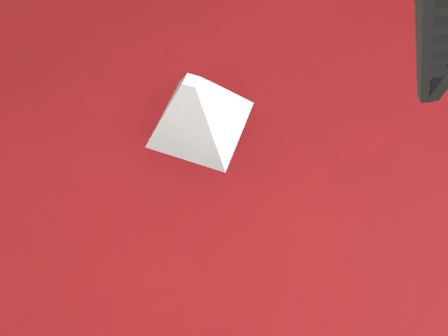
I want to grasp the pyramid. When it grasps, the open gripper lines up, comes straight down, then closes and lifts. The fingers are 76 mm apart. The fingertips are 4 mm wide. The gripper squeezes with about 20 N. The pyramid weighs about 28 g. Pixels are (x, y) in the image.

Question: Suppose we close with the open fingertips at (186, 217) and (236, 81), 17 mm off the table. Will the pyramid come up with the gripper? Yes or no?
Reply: No
